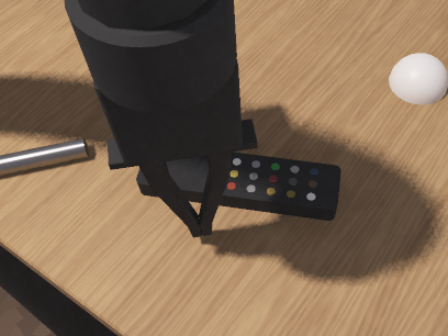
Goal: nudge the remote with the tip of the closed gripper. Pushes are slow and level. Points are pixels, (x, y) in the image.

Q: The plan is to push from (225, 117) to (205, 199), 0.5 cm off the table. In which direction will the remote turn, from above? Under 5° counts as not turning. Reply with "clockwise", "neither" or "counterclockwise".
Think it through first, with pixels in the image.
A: In the image, it goes mostly down.
The center of mass is at (239, 180).
The push's line passes left of the center of mass.
Pushing down, left of the center of mass, turns it counterclockwise.
Answer: counterclockwise
